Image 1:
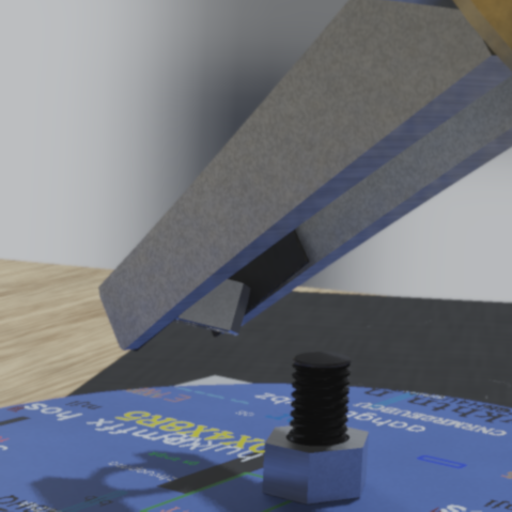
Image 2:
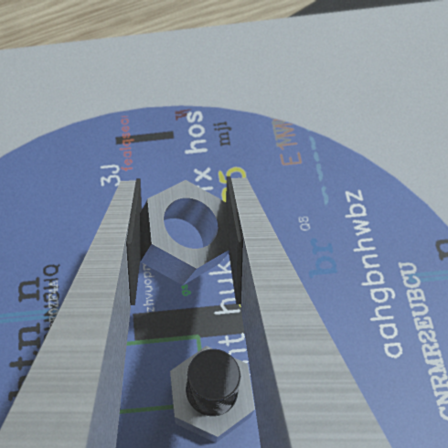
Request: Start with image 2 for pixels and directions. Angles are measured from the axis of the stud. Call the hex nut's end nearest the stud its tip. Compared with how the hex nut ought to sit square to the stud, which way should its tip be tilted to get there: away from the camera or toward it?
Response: Away from the camera
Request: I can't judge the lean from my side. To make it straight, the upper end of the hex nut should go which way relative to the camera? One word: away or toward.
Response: toward
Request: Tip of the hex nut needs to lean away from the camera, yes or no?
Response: Yes
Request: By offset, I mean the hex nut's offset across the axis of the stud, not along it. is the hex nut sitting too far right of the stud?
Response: no
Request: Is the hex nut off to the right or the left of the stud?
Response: It's off to the left.
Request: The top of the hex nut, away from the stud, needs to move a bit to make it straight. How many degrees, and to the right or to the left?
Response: 18° to the left
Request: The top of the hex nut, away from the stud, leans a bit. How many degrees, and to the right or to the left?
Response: 18° to the right
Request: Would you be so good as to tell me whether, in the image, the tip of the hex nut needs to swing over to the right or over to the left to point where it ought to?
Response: It needs to swing 18° over to the right.
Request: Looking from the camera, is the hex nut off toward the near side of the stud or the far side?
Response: Far side
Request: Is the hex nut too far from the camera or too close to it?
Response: Too far from the camera, by 25.3 mm.
